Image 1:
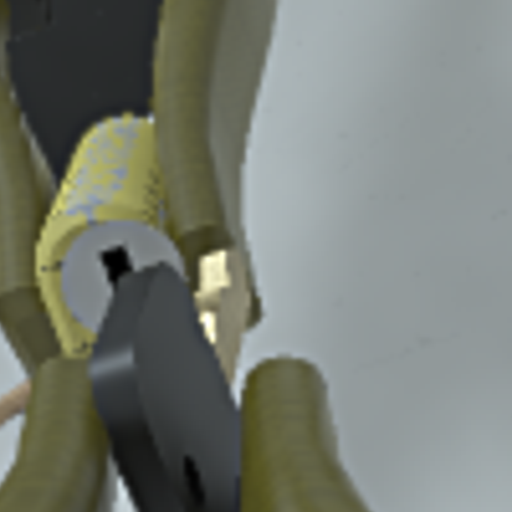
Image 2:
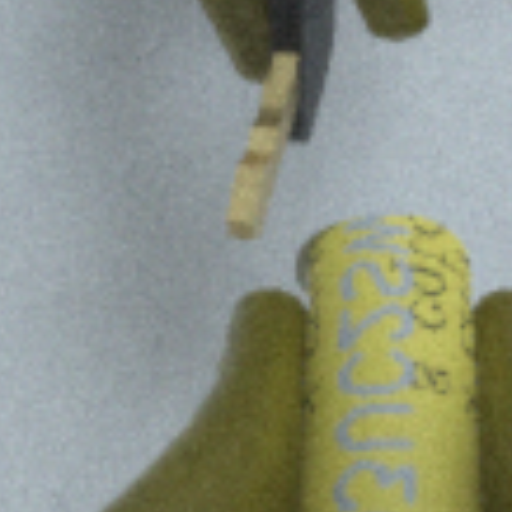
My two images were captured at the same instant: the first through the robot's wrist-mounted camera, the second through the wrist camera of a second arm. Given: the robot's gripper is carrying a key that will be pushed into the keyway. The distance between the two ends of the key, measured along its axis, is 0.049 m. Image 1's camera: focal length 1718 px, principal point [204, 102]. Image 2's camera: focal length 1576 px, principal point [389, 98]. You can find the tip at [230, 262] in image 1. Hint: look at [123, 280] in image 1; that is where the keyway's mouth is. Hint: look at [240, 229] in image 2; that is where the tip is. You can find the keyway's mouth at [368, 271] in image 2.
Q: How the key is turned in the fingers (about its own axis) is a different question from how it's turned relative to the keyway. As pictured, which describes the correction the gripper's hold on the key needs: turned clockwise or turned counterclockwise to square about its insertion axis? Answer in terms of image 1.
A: It needs to be turned clockwise.

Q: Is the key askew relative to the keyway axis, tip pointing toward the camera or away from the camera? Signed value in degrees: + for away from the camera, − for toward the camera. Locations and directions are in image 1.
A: -7

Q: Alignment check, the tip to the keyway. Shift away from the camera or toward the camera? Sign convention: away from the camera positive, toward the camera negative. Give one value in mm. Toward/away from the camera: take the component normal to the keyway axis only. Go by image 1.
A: 4.9

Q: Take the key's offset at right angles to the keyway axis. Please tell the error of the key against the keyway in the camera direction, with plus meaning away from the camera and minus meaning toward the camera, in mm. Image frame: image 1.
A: -4.9 mm

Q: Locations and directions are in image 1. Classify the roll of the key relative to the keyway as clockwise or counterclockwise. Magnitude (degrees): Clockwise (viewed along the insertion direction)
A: Counterclockwise, 2 degrees

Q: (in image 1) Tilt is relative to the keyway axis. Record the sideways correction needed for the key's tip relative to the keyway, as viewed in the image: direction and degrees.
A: Left, 4°

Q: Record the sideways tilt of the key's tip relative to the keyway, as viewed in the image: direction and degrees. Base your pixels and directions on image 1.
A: Right, 4°
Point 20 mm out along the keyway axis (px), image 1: [108, 345]
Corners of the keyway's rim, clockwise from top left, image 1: [98, 252], [124, 243], [148, 307], [122, 316]
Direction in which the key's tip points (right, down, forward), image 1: [0.11, -0.30, 0.95]
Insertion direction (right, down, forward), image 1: [0.02, -0.20, 0.98]
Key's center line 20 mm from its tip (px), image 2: [279, 97]
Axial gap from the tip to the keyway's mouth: 5.3 mm
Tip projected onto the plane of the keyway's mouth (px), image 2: [235, 273]
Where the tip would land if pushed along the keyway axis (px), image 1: [230, 247]

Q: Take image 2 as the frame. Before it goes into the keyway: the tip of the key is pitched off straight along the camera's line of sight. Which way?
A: Toward the lens

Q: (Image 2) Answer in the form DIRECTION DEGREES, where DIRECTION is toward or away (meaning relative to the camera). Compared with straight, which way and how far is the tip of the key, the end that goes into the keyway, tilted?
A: toward 3
